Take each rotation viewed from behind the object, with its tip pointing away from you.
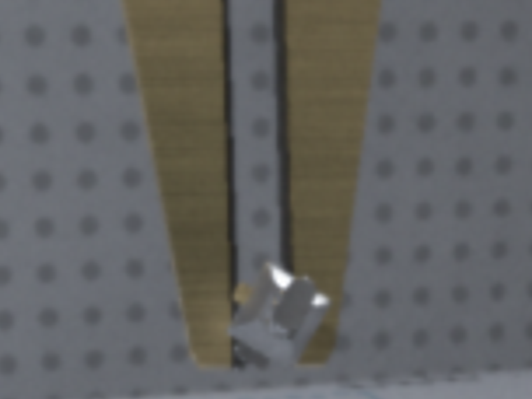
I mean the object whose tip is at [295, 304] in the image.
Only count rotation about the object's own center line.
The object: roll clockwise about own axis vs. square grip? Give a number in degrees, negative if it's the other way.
-32
